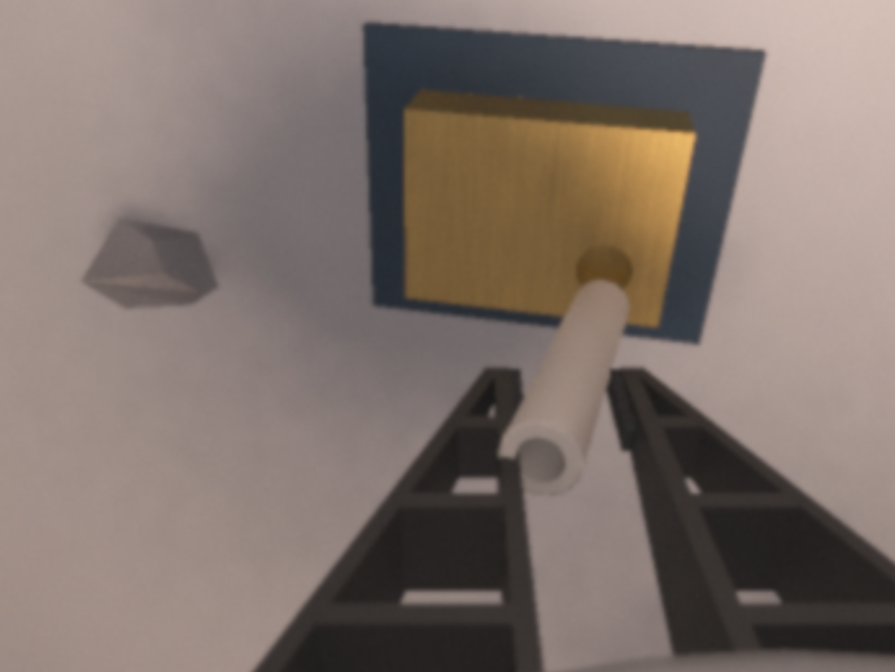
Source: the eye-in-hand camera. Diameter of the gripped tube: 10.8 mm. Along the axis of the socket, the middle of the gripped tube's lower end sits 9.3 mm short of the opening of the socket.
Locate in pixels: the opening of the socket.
(603, 271)

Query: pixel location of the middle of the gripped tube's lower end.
(601, 306)

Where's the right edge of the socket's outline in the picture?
(632, 272)

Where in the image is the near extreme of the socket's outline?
(605, 245)

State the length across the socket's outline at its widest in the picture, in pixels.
57 px

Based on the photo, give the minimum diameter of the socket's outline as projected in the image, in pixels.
50 px

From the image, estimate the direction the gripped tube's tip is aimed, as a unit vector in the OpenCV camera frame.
[0.28, -0.34, 0.90]

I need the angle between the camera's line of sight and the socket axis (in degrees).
27 degrees

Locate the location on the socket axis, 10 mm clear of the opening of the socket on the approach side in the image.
(602, 294)

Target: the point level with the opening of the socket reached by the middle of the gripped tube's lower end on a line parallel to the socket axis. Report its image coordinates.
(602, 284)

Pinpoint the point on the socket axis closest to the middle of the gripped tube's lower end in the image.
(602, 292)

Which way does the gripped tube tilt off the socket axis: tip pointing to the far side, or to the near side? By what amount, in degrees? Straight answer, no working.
far side, 11 degrees

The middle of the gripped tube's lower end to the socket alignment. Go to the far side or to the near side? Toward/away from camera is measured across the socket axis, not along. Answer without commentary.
near side

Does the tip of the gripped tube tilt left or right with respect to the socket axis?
right
